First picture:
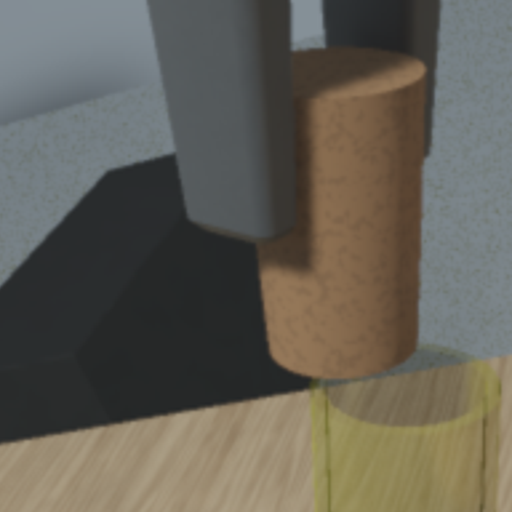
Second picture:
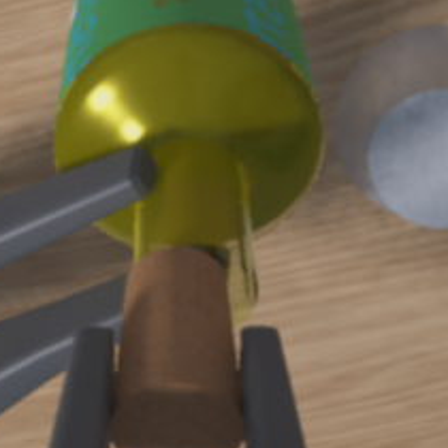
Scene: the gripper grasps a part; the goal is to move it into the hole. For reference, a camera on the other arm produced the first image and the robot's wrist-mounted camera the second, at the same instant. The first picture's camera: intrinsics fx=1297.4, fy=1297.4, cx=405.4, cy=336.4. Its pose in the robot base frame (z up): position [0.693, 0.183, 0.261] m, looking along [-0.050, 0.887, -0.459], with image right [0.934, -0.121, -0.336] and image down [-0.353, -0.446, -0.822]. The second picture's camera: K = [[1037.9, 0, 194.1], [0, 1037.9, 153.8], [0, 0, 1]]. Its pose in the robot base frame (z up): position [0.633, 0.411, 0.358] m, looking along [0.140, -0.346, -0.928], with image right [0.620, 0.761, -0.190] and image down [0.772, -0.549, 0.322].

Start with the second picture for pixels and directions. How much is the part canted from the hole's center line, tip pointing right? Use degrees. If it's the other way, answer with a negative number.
1
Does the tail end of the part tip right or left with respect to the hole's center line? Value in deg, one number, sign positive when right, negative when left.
-1
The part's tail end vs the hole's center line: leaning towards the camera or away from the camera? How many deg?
Towards, 1°
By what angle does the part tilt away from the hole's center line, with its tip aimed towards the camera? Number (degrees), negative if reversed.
-1
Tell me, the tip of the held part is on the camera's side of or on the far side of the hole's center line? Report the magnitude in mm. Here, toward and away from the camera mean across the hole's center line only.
Camera's side, 7 mm
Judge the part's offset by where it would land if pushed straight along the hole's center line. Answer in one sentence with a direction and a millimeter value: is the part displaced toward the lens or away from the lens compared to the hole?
It is displaced 7 mm toward the lens.
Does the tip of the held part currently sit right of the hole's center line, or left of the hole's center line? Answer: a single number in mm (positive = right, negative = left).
-4
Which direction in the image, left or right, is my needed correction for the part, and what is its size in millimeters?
Right, 4 mm
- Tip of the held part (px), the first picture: (343, 342)
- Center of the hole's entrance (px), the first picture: (405, 385)
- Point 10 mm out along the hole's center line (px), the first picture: (405, 314)
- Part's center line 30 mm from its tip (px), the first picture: (333, 111)
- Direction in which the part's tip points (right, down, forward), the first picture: [0.02, 0.89, 0.45]
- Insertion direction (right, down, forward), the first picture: [0.00, 0.89, 0.45]
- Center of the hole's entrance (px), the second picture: (195, 292)
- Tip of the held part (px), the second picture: (177, 286)
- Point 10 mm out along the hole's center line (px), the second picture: (197, 329)
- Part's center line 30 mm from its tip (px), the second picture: (177, 408)
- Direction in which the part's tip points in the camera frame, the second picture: [-0.02, -0.55, 0.83]
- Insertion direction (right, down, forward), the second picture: [-0.03, -0.56, 0.83]
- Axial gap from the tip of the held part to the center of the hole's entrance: 6 mm
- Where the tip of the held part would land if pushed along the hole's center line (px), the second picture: (176, 265)
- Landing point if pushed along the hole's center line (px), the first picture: (344, 382)
